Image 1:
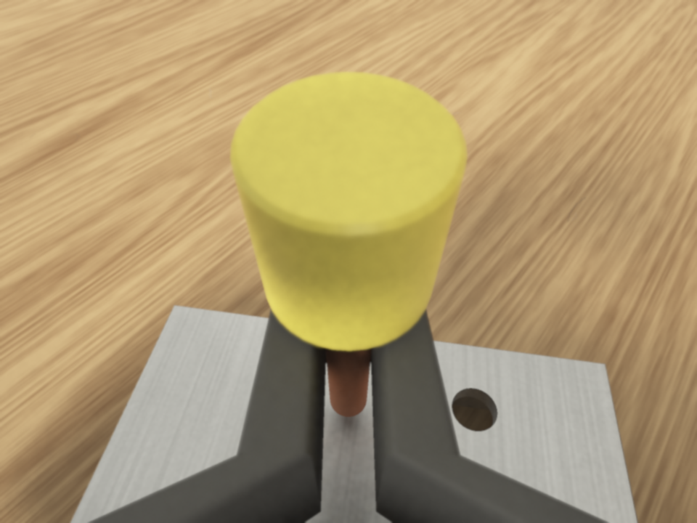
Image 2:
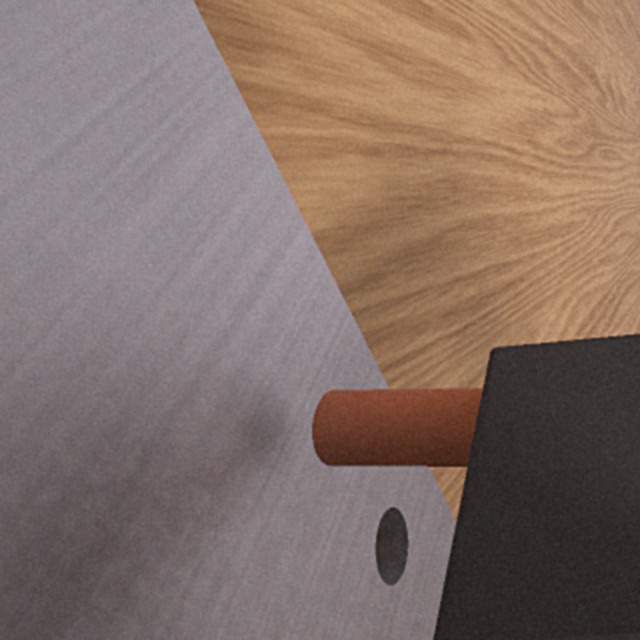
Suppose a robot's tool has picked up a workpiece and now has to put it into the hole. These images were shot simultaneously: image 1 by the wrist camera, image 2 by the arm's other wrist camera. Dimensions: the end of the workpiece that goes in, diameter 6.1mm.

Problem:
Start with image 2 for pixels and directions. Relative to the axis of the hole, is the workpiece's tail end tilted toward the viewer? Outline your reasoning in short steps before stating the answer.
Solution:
If it were straight, the workpiece would be seen about 62° from end-on
It's seen about 59° from end-on
Its tail end leans 62 - 59 = 3° toward the viewer, so its tip points away from the viewer
=> yes

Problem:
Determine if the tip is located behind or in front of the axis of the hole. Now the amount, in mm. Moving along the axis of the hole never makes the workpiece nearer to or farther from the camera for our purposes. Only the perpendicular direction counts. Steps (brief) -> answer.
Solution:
Image 2: tip at (334, 427), hole at (392, 545)
Image 1: tip at (348, 398), hole at (474, 409)
Let g be the gap along the axis, d the offset away from image 2's camera, and s the offset downward in image 2
s ≈ -10.8 mm
In image 2 it looks -4.7 mm out along the axis: 0.91 g + 0.42 d + 0.03 s = -4.7
In image 1 it looks -8.3 mm out along the axis: 0.45 g + 0.78 d - 0.42 s = -8.3
Solving: g = 3.8 mm, d = -18.6 mm
=> 18.6 mm in front

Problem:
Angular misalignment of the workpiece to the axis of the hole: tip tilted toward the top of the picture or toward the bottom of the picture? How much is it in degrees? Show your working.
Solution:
Tip at (334, 427)
10 mm back along its center line: (450, 427)
If it were straight, that would be at (453, 417)
The difference has a component of 9.9 px toward the bottom of the picture
At about 12.71 px/mm, that's 9.9 / 12.71 = 0.8 mm
Its tail end leans asin(0.8 / 10) = 5° that way, so its tip points toward the top of the picture
=> 5° up
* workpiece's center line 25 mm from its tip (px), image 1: (348, 327)
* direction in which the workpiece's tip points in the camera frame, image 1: [0.00, 0.58, 0.82]
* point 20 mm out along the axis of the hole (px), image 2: (585, 533)
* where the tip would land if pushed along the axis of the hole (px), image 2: (291, 431)
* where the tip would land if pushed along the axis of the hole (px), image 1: (348, 407)
